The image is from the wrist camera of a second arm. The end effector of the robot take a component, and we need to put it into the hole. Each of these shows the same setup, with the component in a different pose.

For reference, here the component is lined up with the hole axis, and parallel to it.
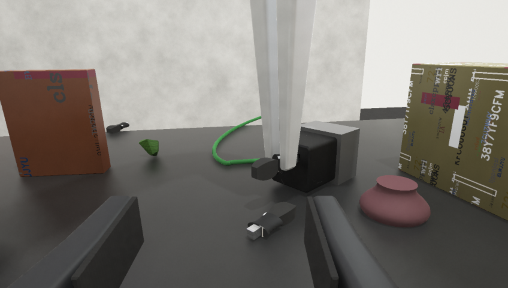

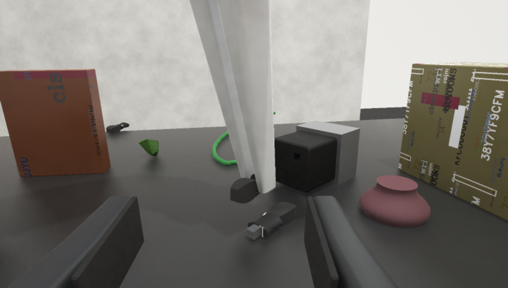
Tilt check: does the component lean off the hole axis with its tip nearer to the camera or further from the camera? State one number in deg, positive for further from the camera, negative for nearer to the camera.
11
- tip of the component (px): [272, 176]

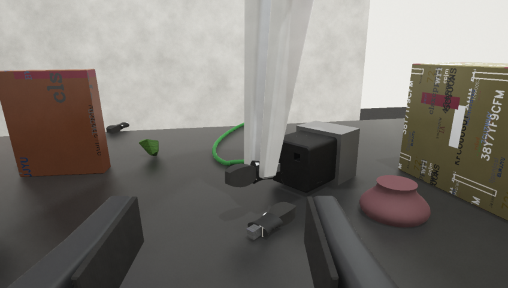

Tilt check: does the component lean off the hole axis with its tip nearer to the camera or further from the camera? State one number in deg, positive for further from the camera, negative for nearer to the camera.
-1

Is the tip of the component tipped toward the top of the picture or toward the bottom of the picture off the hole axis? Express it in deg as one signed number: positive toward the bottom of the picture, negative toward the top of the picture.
5
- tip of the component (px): [277, 166]
